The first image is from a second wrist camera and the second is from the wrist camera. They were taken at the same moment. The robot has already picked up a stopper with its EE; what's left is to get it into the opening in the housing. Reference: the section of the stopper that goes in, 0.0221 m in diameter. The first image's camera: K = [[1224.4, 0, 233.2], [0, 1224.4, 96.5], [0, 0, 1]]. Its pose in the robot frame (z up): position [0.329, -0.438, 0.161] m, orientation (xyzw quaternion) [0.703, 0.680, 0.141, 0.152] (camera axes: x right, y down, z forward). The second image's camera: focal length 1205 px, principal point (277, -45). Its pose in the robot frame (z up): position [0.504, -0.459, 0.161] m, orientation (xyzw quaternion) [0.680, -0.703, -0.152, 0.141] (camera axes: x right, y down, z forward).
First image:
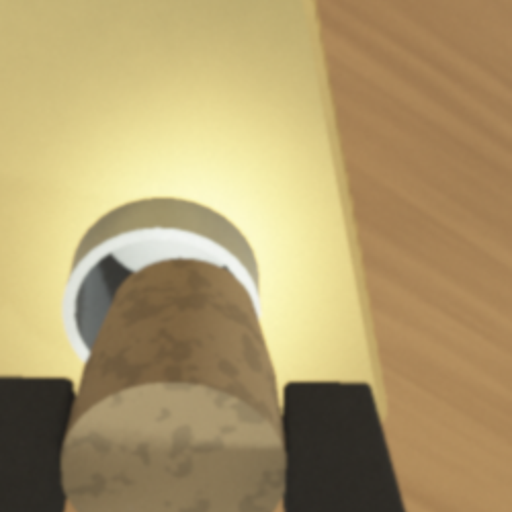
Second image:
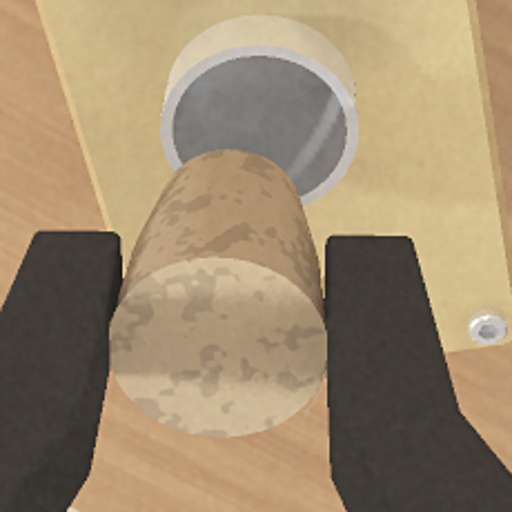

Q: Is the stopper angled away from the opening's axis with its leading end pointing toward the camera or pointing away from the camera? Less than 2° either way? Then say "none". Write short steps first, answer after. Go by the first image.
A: Leading end at (183, 318)
20 mm back along its center line: (176, 431)
If it were straight, that would be at (174, 425)
The difference has a component of 6.4 px away from the camera
At about 7.5 px/mm, that's 6.4 / 7.5 = 0.9 mm
Its back end leans asin(0.9 / 20) = 3° that way, so its leading end points toward the camera
=> toward

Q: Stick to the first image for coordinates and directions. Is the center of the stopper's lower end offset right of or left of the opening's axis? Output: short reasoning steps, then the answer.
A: Leading end at (183, 318), opening at (161, 314)
Gap along the axis ≈ 9.2 mm
Pushed straight in, it lands at (187, 277)
Its miss has a component of 21.8 px right
Scale that way ≈ 7.71 px/mm
Offset = 21.8 / 7.71 = 2.8 mm
=> right

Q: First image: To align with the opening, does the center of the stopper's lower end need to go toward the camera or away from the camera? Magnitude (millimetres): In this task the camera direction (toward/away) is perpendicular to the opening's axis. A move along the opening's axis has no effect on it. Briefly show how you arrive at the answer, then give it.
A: The first image: leading end at (183, 318), opening at (161, 314)
The second image: leading end at (230, 211), opening at (259, 132)
Let g be the gap along the axis, d the offset away from the first image's camera, and s the offset to the right in the first image
s ≈ 2.8 mm
In the first image it looks 0.1 mm out along the axis: 0.56 g + 0.83 d - 0.01 s = 0.1
In the second image it looks 9.9 mm out along the axis: 0.53 g - 0.84 d - 0.05 s = 9.9
Solving: g = 9.3 mm, d = -6.1 mm
=> 6.1 mm away
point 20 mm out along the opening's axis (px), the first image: (150, 413)
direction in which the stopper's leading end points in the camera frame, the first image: [0.00, -0.45, 0.90]
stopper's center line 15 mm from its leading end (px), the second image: (224, 285)
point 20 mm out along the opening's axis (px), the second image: (255, 226)
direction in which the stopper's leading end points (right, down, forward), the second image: [0.02, -0.37, 0.93]
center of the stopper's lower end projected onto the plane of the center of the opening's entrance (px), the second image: (234, 169)
